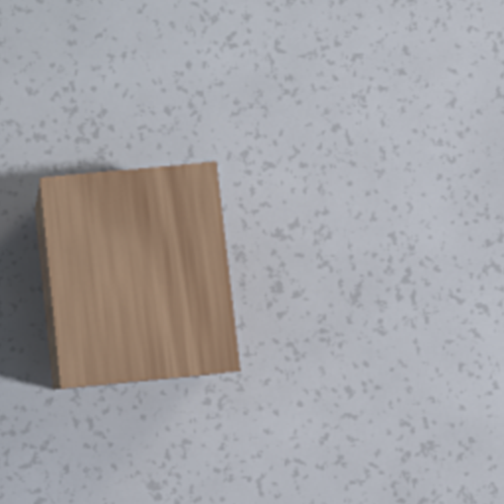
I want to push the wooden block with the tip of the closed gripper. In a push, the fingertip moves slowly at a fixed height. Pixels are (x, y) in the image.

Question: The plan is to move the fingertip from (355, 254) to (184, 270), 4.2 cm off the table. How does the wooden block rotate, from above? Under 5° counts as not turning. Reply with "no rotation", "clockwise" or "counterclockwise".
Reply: no rotation
